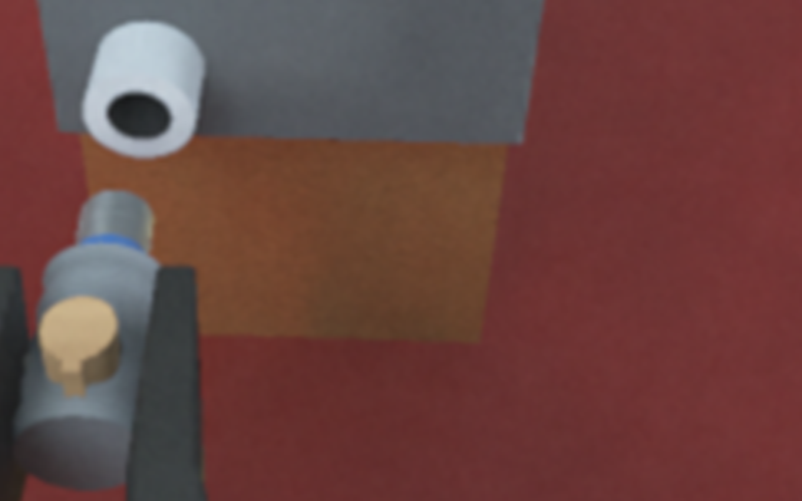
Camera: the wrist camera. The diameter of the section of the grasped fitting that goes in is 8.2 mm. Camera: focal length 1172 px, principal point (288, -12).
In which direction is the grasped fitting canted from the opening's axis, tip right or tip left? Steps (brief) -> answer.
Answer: Tip at (117, 214)
30 mm back along its center line: (80, 452)
If it were straight, that would be at (66, 450)
The difference has a component of 13.8 px right
At about 10.65 px/mm, that's 13.8 / 10.65 = 1.3 mm
Its rear end leans asin(1.3 / 30) = 2° that way, so its tip points left
Answer: Left
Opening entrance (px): (139, 116)
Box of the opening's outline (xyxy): [105, 90, 172, 140]
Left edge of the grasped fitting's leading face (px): (84, 209)
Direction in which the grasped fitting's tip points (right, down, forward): [0.00, -0.59, 0.80]
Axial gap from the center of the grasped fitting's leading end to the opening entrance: 16.8 mm
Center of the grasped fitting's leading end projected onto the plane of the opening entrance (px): (139, 116)
